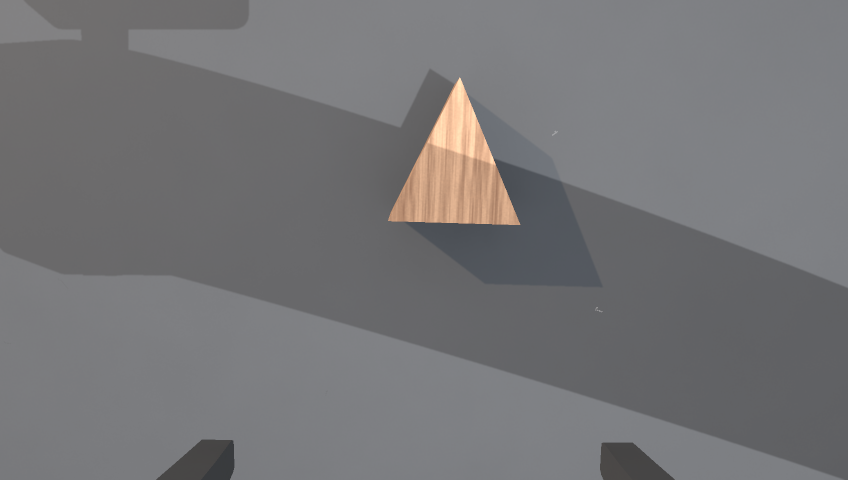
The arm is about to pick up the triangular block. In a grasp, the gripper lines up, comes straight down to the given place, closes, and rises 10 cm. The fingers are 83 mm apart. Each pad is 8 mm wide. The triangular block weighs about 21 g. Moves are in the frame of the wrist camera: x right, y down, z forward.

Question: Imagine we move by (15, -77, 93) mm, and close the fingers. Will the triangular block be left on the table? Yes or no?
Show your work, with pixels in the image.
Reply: Open fingertips: (349, 162) and (574, 165)
Their height above the table: 14 mm
Way in: clear.
The fingers overlap it by 15 mm from their tips.
Width at the pads: 31 mm
Once gripped, the pads press on it about 25° from head-on.
Weight: about 21 g
Center of mass: (453, 173), 3 mm horizontally from the middle of where it's gripped
The pads can hold that.
Answer: No

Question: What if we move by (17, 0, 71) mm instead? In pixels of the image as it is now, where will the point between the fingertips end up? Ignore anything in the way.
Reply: (471, 385)

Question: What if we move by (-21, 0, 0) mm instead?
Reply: (324, 454)

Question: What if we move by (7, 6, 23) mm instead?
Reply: (444, 447)

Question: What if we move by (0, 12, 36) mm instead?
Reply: (419, 455)

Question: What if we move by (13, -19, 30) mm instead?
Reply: (465, 347)

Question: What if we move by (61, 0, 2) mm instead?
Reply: (683, 452)
